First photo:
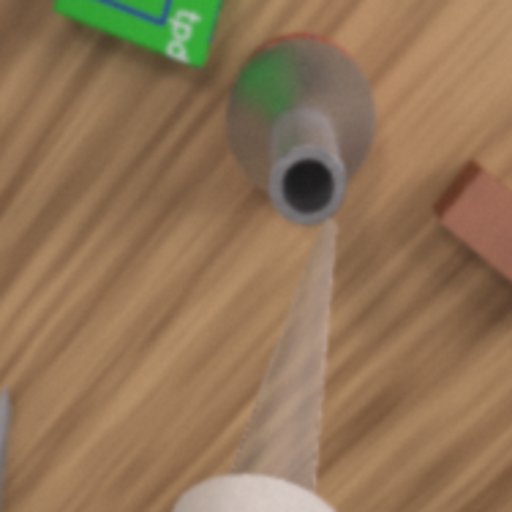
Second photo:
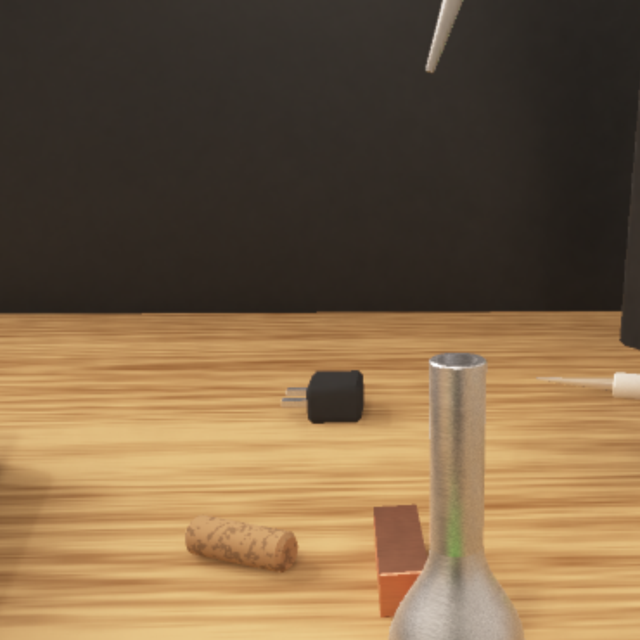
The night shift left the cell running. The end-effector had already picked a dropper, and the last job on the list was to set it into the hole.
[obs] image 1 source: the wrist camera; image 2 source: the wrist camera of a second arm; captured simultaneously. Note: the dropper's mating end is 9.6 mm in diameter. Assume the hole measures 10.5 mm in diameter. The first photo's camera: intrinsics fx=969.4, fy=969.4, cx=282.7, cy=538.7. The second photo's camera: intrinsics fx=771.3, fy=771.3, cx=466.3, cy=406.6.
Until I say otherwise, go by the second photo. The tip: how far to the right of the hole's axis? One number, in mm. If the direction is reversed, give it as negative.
-7
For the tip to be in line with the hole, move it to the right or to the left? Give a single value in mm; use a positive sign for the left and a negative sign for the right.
-7
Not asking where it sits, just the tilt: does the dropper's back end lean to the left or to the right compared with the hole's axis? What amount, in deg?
Right, 19°
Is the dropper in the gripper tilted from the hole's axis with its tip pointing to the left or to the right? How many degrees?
Left, 19°
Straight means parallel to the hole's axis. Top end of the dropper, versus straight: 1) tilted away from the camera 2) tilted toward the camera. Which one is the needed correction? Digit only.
2
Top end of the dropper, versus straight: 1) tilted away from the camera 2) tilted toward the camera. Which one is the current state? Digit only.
1
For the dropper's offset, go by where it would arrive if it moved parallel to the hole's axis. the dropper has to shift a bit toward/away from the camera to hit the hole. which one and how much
away, 5 mm
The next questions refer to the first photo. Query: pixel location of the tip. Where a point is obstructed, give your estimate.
[329, 224]
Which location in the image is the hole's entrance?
[308, 186]
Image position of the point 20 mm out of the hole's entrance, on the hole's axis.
[310, 208]
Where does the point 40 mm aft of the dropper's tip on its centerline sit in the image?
[283, 432]
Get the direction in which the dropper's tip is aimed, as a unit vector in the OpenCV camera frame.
[0.15, -0.75, 0.64]
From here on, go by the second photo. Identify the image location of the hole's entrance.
[457, 359]
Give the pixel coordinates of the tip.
[429, 71]
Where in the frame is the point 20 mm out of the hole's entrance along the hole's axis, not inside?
[458, 284]
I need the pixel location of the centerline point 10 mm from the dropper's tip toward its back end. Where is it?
[443, 27]
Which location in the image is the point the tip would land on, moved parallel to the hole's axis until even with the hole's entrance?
[431, 364]
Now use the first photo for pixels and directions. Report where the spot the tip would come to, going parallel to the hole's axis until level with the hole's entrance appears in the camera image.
[314, 140]
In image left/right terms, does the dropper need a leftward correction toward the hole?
Yes
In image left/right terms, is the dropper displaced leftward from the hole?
No
